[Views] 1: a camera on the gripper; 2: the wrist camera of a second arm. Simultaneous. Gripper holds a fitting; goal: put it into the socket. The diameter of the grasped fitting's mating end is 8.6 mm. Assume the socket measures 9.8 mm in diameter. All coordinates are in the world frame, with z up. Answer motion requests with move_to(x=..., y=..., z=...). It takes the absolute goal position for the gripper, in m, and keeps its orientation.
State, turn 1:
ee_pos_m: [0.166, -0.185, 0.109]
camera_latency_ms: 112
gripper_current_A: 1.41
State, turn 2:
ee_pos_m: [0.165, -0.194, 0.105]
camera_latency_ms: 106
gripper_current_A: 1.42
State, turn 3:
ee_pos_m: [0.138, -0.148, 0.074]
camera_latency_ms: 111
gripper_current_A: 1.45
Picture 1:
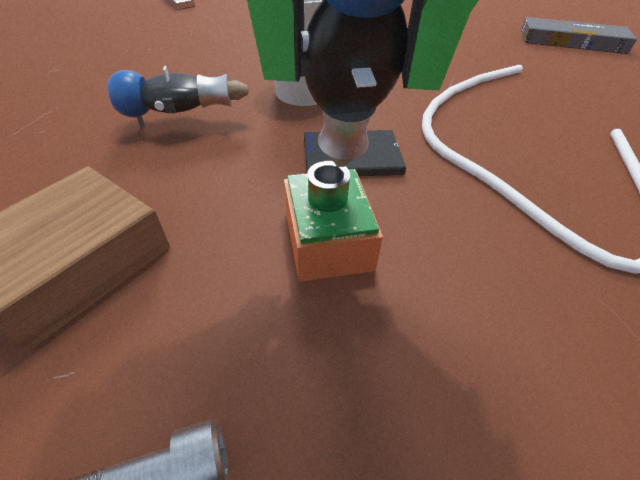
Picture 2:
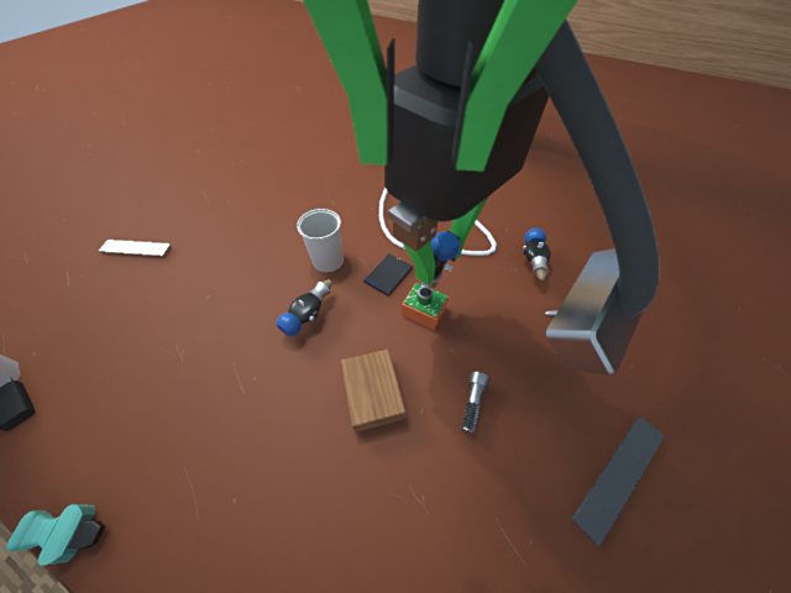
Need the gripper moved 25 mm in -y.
move_to(x=0.138, y=-0.173, z=0.074)
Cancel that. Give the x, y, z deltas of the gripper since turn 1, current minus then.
[-0.028, 0.037, -0.035]
